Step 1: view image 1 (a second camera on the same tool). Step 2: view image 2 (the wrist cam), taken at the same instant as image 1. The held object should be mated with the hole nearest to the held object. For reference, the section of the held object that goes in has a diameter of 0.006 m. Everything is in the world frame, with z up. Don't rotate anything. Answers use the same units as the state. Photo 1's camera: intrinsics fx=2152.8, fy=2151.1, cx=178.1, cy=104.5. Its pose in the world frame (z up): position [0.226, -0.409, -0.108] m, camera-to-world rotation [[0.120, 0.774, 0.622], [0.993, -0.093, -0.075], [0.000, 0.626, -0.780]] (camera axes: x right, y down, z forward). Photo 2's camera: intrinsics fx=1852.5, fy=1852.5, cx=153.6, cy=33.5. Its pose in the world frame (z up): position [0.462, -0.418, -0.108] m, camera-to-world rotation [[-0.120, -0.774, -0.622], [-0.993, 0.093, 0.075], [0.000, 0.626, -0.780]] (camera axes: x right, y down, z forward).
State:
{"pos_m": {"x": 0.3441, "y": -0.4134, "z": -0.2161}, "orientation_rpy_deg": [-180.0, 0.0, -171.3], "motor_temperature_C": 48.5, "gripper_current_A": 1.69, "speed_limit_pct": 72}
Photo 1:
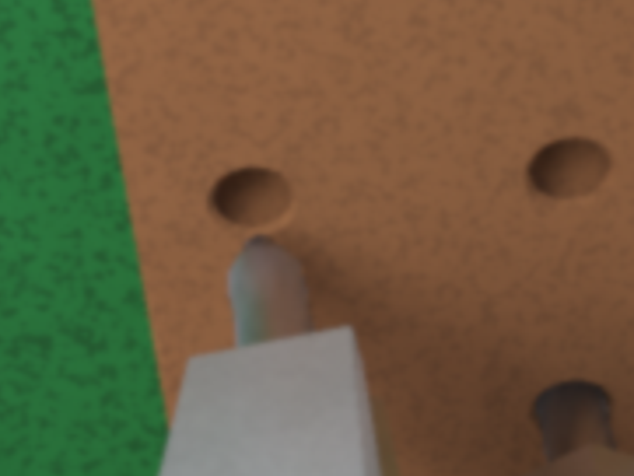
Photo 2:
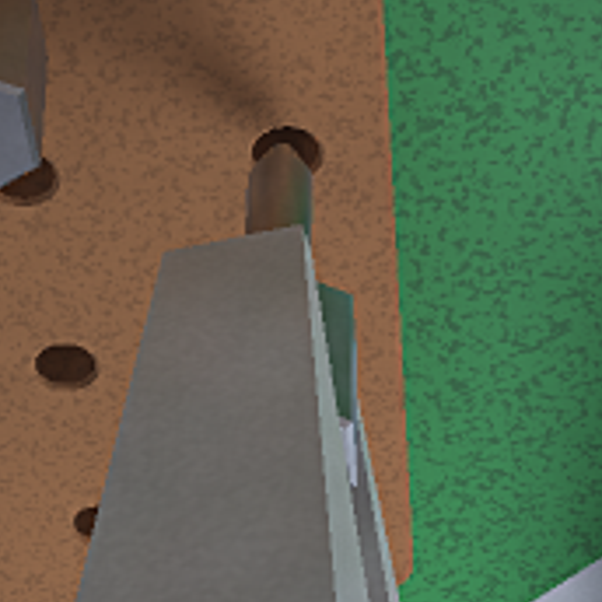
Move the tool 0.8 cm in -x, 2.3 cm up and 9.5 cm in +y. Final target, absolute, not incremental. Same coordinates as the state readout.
{"x": 0.3361, "y": -0.3184, "z": -0.1931}
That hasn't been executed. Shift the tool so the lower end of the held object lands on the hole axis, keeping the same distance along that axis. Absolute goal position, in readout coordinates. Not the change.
{"x": 0.3415, "y": -0.4137, "z": -0.2161}
